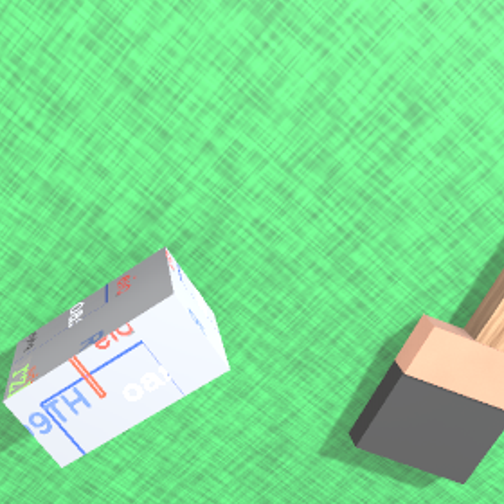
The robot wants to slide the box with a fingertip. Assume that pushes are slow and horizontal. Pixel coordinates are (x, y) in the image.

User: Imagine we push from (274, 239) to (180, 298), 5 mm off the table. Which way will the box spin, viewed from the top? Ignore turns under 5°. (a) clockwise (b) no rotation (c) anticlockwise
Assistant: b
